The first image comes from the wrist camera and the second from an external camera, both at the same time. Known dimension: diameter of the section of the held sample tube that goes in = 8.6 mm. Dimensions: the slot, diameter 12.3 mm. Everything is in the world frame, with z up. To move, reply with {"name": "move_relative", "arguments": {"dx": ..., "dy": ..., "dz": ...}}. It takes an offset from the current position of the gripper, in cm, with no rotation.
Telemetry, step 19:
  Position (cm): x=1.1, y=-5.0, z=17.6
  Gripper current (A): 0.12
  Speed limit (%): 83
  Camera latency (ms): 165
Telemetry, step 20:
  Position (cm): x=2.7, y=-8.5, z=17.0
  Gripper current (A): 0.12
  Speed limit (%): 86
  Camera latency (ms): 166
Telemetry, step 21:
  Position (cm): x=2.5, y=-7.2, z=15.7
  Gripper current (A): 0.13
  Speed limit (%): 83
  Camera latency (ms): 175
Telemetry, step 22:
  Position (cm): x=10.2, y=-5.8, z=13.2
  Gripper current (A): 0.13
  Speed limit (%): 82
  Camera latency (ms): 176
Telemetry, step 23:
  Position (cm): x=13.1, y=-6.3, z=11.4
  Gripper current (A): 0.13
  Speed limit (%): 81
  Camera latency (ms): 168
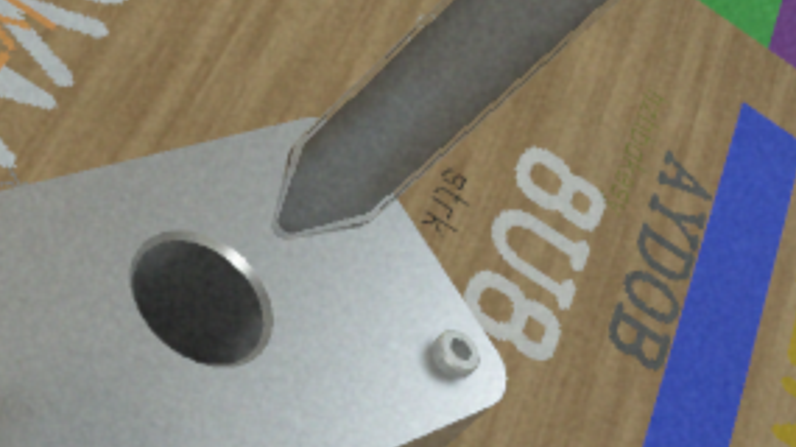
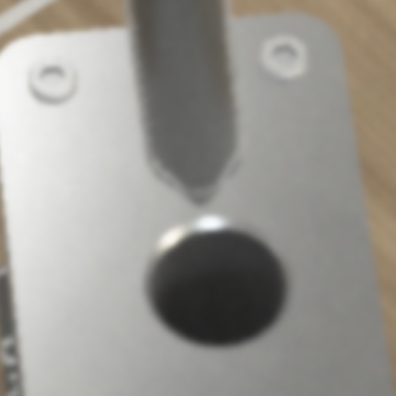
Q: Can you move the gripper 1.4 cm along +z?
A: {"name": "move_relative", "arguments": {"dx": 0.0, "dy": 0.0, "dz": 1.4}}

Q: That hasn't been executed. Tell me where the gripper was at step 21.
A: x=2.5, y=-7.2, z=15.7

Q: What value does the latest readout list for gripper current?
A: 0.13 A
